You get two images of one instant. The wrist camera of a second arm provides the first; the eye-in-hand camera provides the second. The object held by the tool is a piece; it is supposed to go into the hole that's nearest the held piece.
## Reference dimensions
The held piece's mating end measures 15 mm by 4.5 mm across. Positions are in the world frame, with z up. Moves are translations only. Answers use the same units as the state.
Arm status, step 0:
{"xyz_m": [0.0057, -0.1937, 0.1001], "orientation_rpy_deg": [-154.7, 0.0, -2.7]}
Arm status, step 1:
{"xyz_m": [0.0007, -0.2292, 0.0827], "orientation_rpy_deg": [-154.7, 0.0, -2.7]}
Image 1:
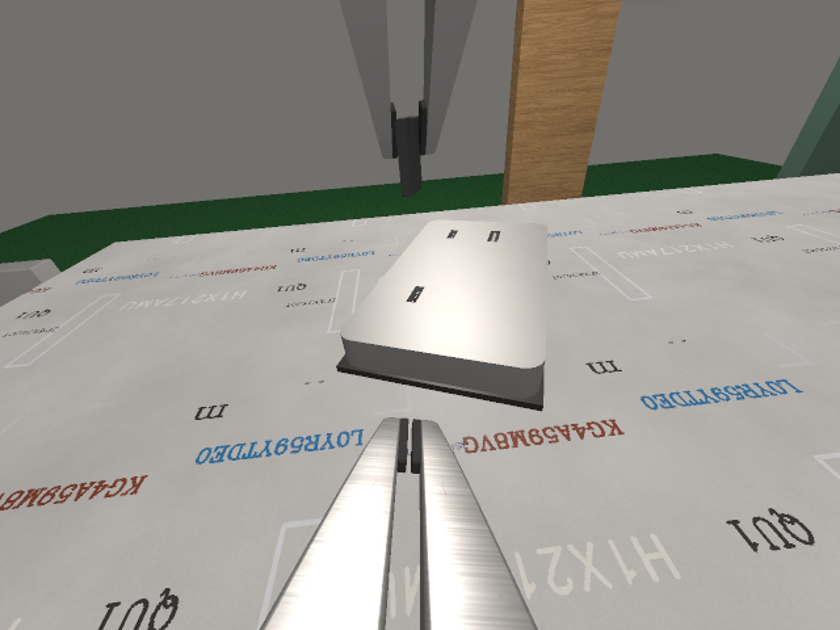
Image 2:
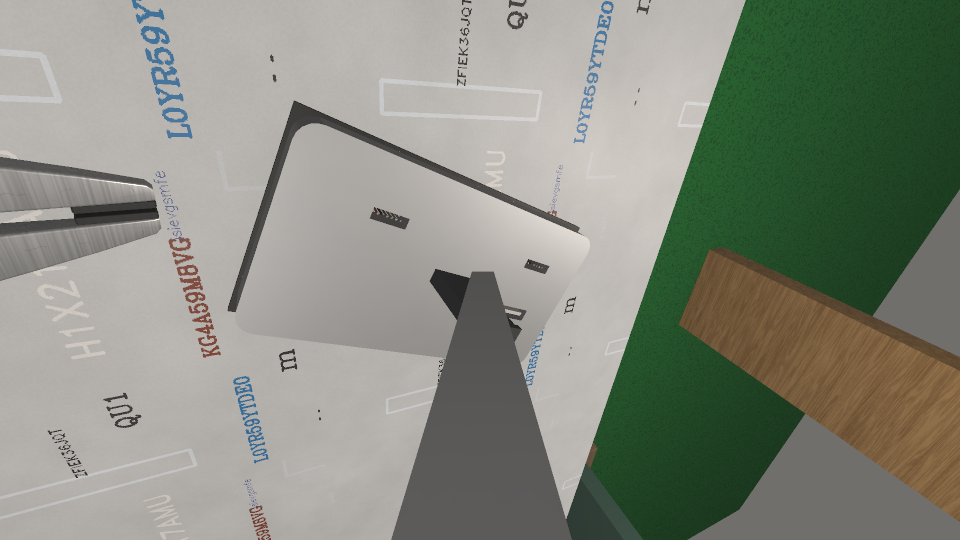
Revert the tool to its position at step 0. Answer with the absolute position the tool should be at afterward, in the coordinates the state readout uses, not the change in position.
[0.0057, -0.1937, 0.1001]
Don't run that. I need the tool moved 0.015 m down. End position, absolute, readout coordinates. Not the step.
[0.0007, -0.2292, 0.0677]
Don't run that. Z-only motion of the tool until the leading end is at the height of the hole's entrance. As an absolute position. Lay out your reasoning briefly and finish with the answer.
Now at [0.0007, -0.2292, 0.0827]
Move by [0.0000, 0.0000, -0.0477]
x: 0.0007 + 0.0000 = 0.0007
y: -0.2292 + 0.0000 = -0.2292
z: 0.0827 - 0.0477 = 0.0350
So: [0.0007, -0.2292, 0.0350]
